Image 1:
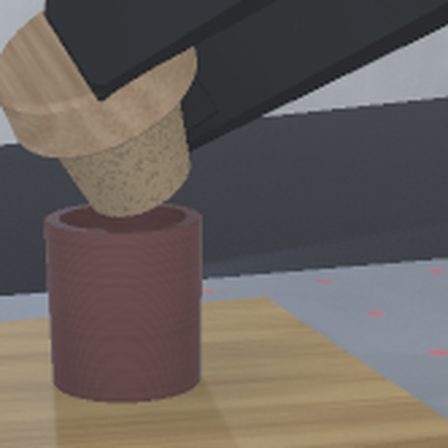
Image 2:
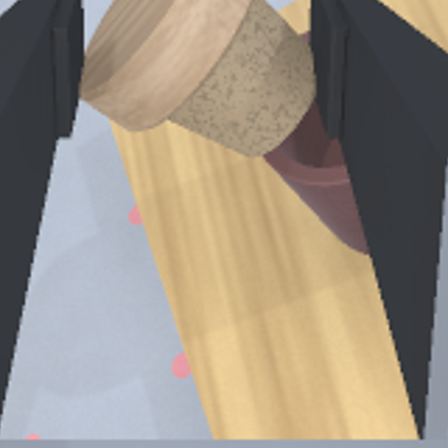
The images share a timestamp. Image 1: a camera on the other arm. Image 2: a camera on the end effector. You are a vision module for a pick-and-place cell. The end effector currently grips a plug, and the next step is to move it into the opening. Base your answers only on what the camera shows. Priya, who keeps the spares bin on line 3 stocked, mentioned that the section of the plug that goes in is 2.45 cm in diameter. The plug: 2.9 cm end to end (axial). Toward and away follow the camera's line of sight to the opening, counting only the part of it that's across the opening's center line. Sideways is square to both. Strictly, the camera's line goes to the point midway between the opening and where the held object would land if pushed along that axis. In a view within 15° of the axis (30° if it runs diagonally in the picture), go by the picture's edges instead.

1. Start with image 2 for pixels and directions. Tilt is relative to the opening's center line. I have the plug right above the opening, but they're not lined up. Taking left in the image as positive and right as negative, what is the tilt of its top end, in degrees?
14.7°
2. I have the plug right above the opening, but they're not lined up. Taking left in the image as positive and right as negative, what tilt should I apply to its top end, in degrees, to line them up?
-14.7°
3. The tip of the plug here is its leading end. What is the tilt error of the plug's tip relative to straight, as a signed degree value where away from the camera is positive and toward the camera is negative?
-28.4°
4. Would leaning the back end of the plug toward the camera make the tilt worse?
No
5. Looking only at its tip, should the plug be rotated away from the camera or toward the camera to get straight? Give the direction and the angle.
Away from the camera, 28.4°
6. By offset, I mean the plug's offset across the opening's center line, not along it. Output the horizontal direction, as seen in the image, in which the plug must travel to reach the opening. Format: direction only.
right
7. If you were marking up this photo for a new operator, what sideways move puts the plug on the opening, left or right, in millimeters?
Right, 7.4 mm
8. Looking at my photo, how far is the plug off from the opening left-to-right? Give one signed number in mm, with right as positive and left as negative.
-7.4 mm
